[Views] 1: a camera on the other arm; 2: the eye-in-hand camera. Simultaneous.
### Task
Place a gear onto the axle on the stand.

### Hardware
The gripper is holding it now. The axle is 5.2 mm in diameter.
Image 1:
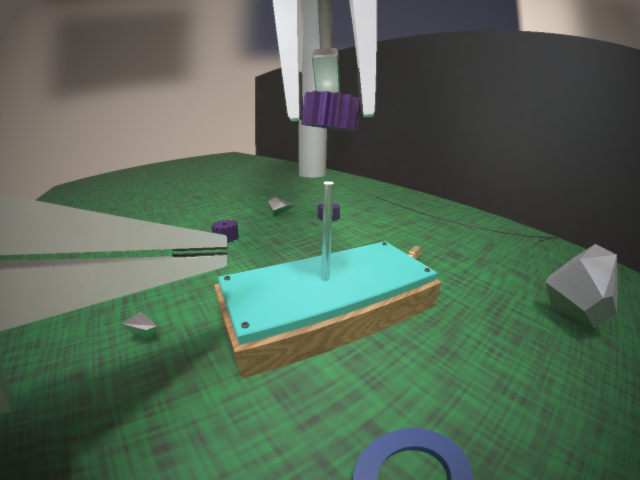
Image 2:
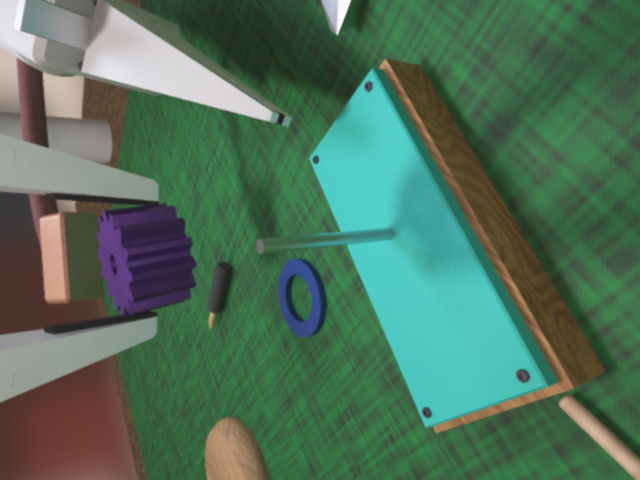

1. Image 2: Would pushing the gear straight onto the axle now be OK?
Not yet. Swing the gear's back end 5° up in the image and 4° farther from the camera, pivoting on its leading end. Move the gear 0.6 mm down in the image and 2.7 mm farther from the camera. Then guide it straight on.
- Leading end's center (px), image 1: (328, 127)
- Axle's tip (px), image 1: (328, 182)
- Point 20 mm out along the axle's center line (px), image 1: (329, 146)
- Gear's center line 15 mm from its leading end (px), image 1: (332, 100)
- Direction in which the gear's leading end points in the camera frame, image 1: [-0.11, 0.93, 0.34]
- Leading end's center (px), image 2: (174, 252)
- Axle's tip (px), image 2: (259, 246)
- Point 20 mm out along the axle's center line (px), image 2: (203, 252)
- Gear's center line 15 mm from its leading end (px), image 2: (121, 262)
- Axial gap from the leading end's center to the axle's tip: 29.9 mm
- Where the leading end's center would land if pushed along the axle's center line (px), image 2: (263, 244)
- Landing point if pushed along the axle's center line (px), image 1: (327, 181)
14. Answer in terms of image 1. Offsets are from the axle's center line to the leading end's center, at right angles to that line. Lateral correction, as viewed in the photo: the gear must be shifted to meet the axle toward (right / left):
Right
